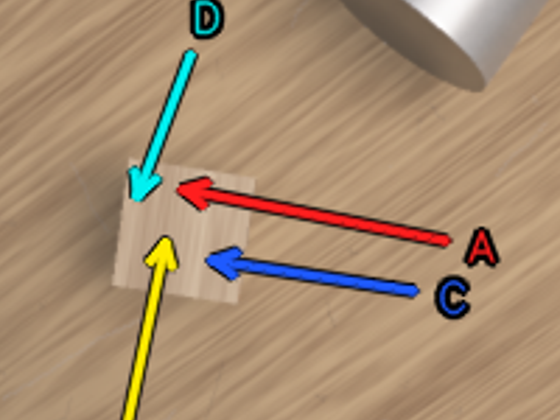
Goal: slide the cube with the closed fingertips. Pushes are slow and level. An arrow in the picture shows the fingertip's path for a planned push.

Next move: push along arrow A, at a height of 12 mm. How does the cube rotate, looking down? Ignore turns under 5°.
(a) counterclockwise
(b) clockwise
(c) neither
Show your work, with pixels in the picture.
The push goes from (445, 240) to (183, 189).
In the picture, it goes mostly left.
The center of mass is at (187, 232).
The push's line passes above the center of mass.
Pushing left, above the center of mass, turns it counterclockwise.
Answer: a
